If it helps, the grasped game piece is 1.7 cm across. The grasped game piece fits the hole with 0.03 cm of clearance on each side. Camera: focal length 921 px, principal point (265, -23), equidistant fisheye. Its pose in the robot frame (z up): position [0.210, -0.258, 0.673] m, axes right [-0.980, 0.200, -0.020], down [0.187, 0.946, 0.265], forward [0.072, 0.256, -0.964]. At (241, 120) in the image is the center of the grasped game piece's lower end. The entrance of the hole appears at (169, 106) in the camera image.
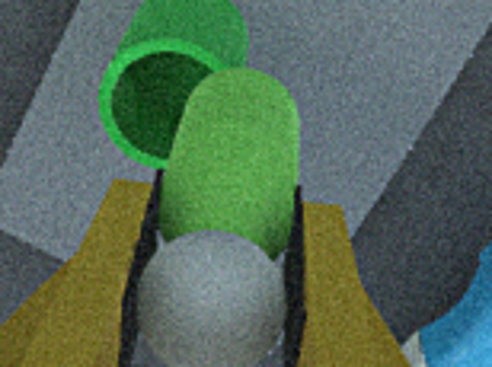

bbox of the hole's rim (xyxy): [110, 51, 227, 159]
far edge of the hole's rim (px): (159, 158)
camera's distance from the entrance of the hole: 13.7 cm
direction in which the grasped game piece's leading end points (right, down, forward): [0.04, -0.24, 0.97]
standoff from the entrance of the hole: 0.4 mm
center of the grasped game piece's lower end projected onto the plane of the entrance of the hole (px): (241, 119)
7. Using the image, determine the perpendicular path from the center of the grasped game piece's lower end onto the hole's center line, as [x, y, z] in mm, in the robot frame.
[10.2, -4.0, 0.0]
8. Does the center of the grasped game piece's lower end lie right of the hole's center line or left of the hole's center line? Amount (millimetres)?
10.9 mm right
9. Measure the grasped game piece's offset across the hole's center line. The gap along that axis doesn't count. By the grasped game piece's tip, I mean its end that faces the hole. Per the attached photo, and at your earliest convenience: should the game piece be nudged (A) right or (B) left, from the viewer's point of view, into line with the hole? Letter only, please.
B
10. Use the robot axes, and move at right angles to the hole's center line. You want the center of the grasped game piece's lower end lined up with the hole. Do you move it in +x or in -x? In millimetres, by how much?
10.2 mm +x
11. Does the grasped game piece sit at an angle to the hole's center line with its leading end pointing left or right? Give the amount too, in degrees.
1.4° right
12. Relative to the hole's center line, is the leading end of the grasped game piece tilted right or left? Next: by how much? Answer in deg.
1.4° right
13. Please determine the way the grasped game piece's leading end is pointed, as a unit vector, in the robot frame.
[-0.01, 0.03, -1.00]
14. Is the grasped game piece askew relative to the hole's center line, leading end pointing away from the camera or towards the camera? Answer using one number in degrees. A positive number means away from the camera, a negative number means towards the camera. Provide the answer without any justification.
1.2
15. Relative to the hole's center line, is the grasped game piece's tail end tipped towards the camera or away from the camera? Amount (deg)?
1.2° towards
